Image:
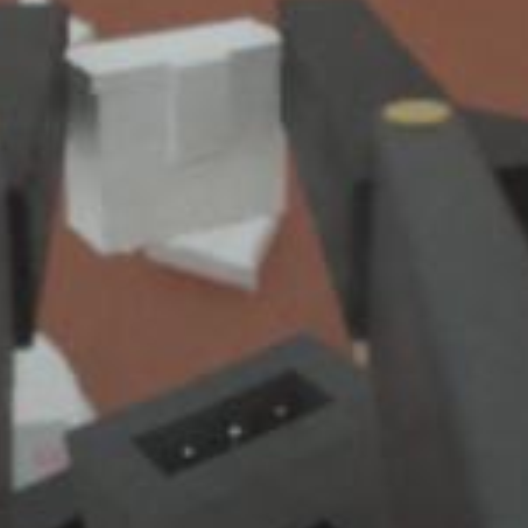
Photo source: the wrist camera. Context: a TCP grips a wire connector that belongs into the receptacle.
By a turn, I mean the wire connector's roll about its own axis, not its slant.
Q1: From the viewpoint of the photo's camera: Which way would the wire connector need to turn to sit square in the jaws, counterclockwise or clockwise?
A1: Clockwise

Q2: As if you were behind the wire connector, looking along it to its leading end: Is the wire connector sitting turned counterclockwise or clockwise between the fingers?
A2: Counterclockwise

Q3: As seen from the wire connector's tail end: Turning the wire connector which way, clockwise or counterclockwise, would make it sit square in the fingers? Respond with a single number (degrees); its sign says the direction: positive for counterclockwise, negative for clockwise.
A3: -27
